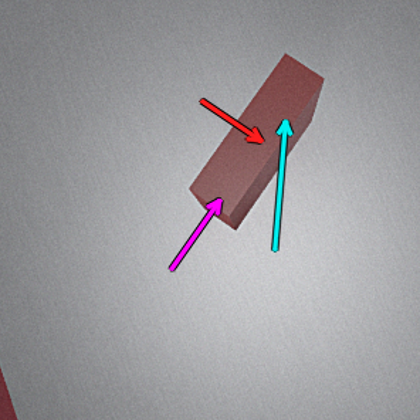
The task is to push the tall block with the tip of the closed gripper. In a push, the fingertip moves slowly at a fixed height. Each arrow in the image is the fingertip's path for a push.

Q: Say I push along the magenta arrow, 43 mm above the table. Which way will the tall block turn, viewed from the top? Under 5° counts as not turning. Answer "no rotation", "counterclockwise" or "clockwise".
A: no rotation
